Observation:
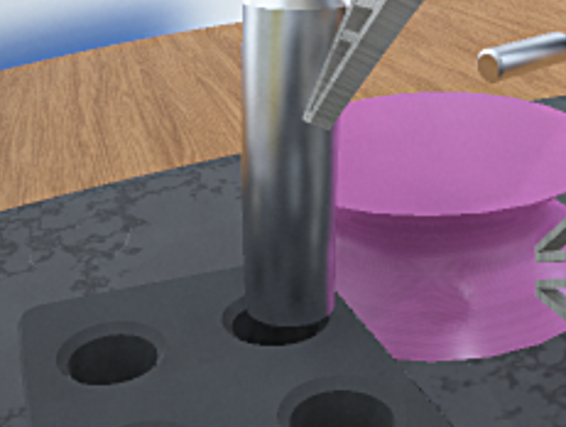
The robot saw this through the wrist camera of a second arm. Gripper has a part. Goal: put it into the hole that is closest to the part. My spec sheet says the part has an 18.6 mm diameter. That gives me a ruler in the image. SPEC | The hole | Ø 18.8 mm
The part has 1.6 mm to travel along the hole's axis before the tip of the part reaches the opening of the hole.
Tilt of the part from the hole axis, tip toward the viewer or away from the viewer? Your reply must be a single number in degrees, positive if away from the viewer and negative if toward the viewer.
-0.8
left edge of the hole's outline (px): (231, 317)
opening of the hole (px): (275, 316)

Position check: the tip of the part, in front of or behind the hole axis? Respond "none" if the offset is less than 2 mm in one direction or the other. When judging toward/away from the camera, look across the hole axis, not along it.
none

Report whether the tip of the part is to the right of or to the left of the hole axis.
right
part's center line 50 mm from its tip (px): (292, 70)
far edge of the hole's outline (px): (275, 294)
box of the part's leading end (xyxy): [255, 294, 324, 330]
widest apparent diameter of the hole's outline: 89 px
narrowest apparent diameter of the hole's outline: 46 px
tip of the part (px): (290, 311)
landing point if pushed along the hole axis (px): (290, 318)
